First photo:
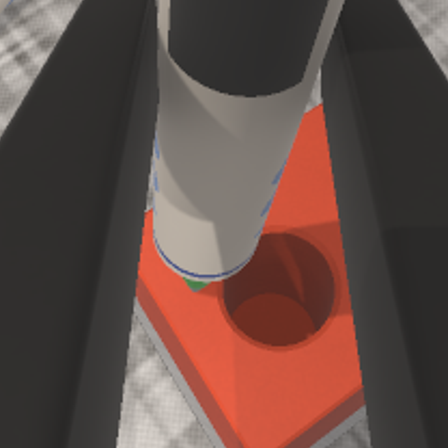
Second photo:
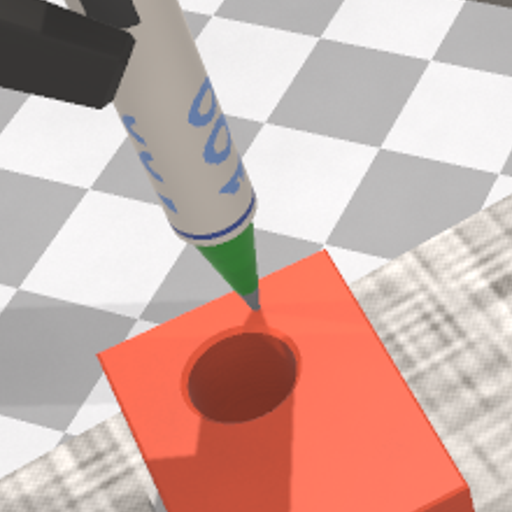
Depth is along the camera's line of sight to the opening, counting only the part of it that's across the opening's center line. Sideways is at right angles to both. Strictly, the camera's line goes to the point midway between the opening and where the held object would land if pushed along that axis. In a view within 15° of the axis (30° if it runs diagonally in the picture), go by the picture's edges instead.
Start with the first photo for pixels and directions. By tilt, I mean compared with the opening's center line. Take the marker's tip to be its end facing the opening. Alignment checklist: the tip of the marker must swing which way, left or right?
right
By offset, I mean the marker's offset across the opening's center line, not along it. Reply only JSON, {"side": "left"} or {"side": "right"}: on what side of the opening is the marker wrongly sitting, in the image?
{"side": "left"}
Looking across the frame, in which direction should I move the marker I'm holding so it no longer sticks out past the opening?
To the right.
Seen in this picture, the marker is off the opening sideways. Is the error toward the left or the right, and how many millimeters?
Toward the left, 15.3 mm
